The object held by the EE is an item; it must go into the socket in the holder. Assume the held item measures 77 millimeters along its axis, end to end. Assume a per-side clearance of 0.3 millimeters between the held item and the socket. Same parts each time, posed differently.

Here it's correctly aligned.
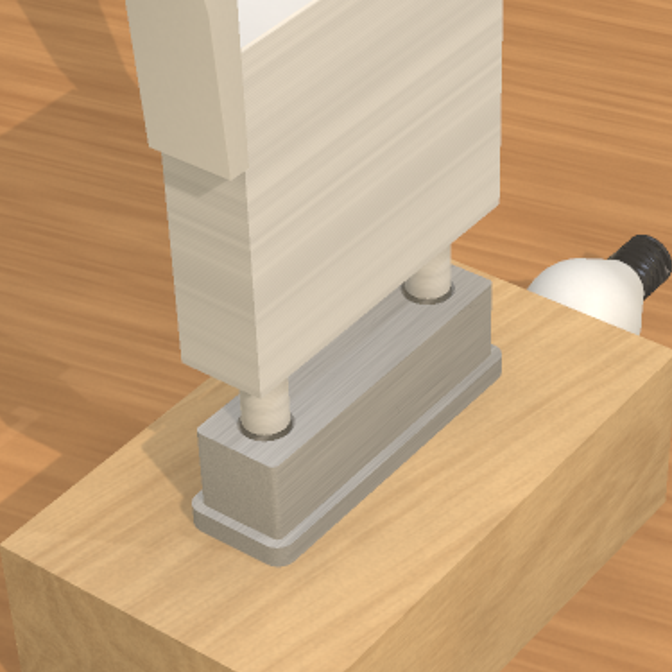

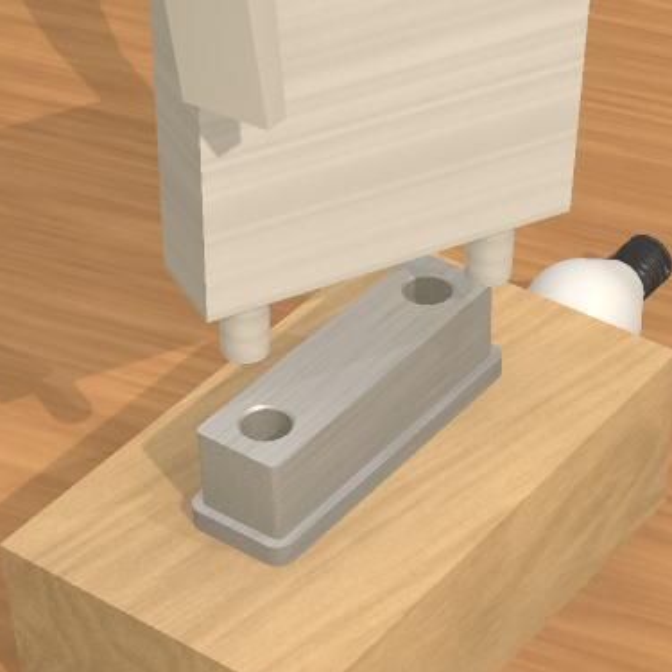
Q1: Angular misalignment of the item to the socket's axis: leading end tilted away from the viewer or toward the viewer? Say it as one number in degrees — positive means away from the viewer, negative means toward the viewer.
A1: 1.7

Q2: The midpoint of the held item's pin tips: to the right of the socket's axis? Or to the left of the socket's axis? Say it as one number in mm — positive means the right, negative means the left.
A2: 3.5

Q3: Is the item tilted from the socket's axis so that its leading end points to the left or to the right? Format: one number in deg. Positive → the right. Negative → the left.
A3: -2.3

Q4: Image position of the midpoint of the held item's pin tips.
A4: [368, 312]

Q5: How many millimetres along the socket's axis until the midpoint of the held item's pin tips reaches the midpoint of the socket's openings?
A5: 10.7 mm

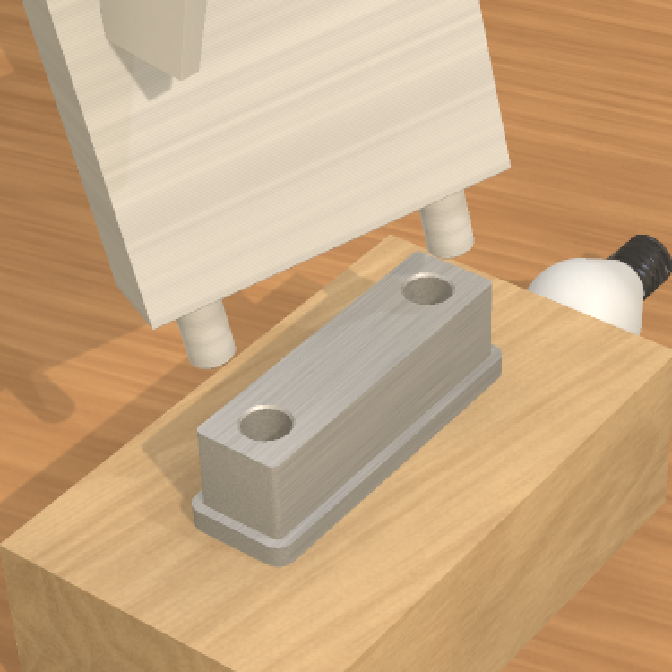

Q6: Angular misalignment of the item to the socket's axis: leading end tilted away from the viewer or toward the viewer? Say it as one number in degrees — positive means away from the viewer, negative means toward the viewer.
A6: -1.9

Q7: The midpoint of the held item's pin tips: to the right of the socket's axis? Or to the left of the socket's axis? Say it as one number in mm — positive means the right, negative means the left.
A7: -2.4

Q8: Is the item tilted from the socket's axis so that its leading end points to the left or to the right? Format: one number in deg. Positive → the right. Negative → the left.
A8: 10.2

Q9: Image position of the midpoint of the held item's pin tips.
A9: [333, 301]

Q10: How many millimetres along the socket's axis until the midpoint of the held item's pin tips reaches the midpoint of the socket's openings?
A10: 9.6 mm

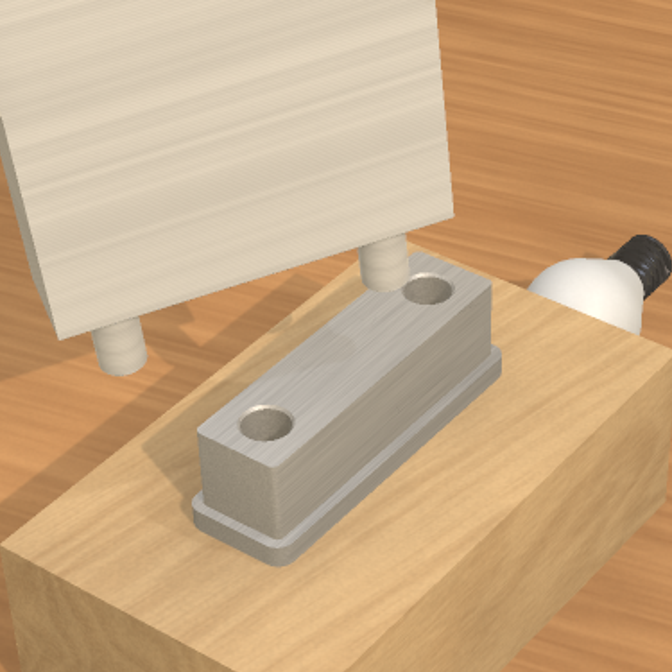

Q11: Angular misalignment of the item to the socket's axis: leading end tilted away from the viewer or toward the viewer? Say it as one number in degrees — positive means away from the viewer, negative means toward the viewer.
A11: 4.2

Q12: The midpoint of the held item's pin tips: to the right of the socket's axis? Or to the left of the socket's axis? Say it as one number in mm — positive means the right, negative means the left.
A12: -15.5

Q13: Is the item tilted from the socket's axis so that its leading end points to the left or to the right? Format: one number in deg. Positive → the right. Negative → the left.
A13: 4.4

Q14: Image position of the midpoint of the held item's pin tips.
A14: [256, 319]

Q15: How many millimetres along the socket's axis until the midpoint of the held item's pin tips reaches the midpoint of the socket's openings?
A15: 14.1 mm

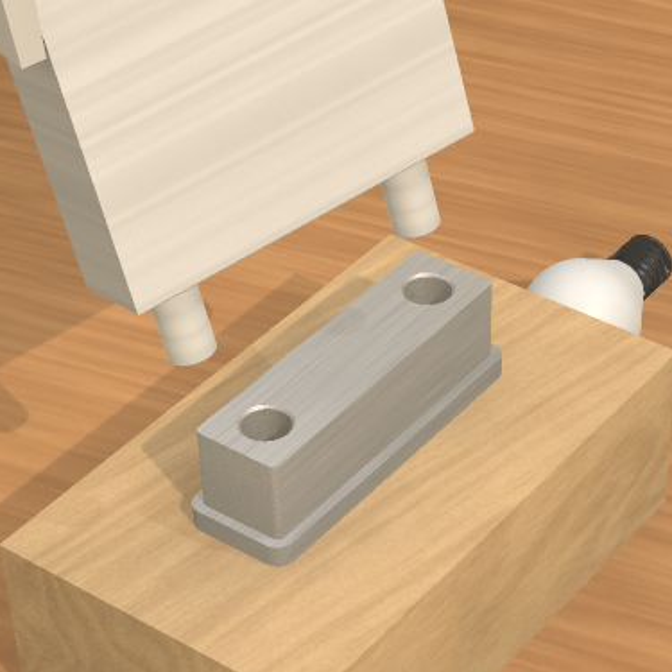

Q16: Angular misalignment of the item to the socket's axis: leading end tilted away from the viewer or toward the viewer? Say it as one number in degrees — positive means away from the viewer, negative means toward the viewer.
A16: -8.5

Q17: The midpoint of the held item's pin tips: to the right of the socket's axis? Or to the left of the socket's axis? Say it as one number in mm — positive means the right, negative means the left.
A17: -6.5

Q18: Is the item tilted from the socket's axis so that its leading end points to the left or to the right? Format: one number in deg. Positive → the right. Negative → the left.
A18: 12.2

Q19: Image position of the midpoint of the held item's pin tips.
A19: [308, 290]

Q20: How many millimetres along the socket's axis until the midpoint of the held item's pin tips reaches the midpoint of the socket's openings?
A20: 19.7 mm
